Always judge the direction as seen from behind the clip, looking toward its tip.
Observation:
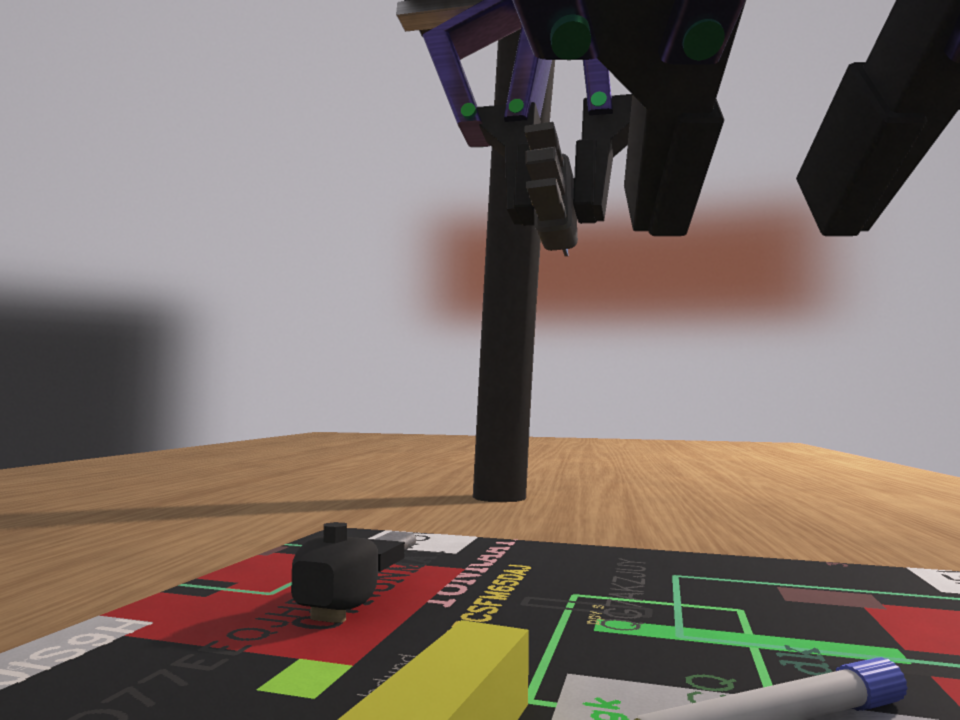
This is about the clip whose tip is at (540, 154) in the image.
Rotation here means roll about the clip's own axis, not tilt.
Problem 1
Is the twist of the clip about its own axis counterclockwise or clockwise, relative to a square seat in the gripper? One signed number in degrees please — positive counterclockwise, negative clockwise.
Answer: -5
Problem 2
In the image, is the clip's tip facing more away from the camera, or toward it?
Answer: Toward
